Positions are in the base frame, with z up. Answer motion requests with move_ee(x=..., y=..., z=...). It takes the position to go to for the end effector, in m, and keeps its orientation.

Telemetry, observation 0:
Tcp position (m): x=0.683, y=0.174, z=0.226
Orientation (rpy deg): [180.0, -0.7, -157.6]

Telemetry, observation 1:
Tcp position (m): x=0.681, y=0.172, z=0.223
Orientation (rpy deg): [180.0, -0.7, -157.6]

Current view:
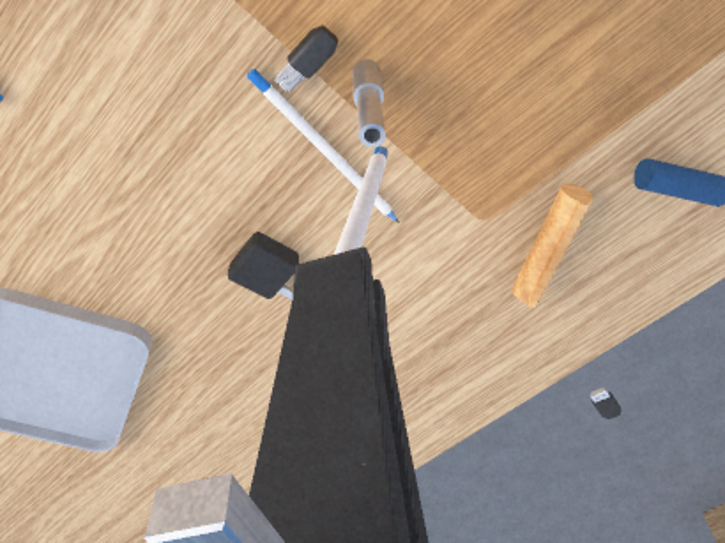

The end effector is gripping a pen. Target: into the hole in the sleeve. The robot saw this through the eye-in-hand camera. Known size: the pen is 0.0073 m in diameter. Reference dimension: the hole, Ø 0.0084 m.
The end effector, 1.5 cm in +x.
move_ee(x=0.696, y=0.172, z=0.223)
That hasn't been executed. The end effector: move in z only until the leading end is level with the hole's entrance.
move_ee(x=0.681, y=0.172, z=0.211)
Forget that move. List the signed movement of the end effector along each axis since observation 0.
x=-0.002, y=-0.002, z=-0.003
